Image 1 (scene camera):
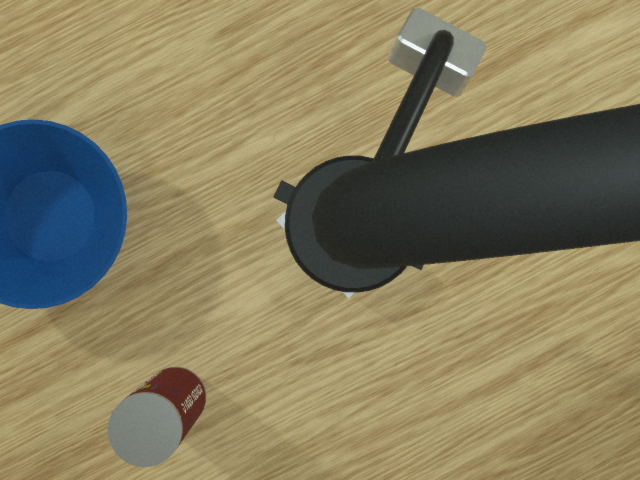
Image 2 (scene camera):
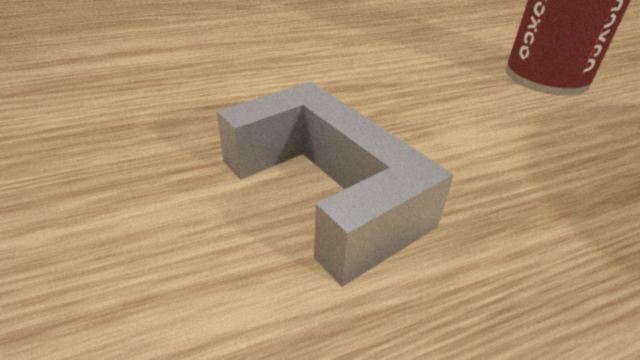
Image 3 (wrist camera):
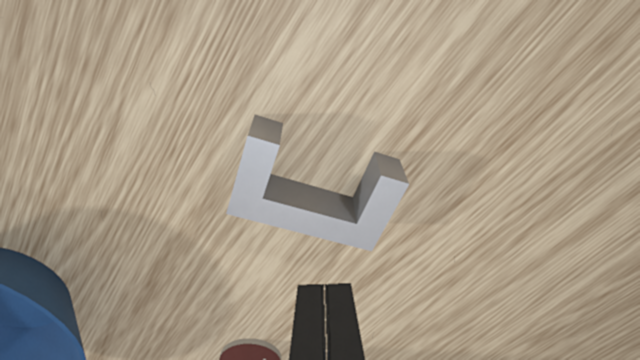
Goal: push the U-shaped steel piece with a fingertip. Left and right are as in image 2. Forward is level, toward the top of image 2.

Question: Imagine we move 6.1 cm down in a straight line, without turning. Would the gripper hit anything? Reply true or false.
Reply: false
